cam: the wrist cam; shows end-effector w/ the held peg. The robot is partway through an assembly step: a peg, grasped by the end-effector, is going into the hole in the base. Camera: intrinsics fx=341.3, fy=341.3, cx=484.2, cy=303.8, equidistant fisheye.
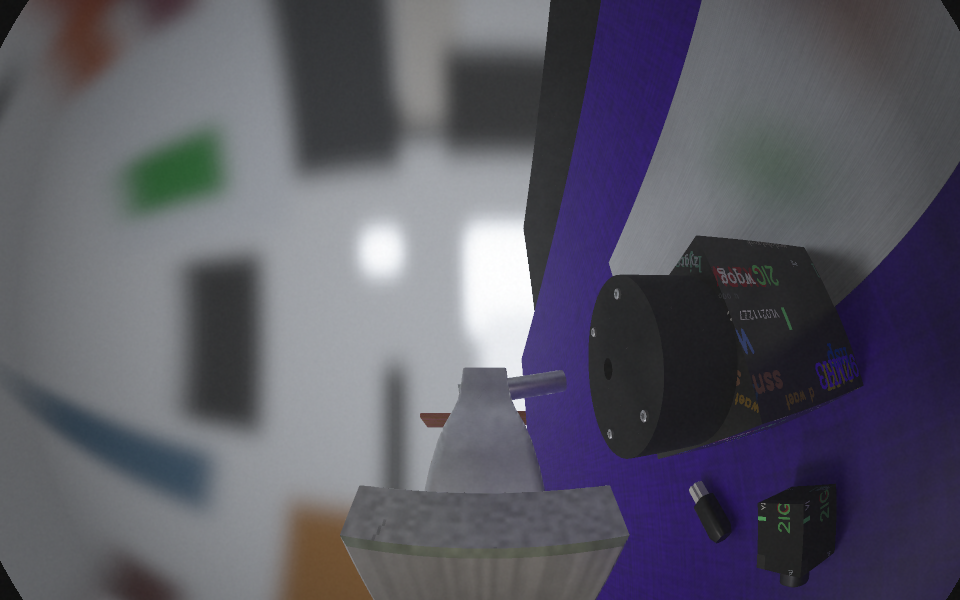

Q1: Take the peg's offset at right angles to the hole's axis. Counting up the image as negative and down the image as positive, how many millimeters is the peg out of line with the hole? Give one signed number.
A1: +4 mm
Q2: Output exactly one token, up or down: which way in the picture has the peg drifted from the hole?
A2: down
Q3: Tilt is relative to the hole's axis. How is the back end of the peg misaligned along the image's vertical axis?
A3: Tilted down
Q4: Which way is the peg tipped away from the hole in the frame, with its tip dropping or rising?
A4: rising
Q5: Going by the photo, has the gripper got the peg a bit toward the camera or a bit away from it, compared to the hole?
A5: A bit away from the camera, 3 mm.
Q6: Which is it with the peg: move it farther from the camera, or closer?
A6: Move it closer to the camera, 3 mm.
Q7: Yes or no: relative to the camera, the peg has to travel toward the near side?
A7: Yes
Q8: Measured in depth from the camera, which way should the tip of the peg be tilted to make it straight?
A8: Toward the camera
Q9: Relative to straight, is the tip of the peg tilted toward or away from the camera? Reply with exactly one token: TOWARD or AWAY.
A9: AWAY
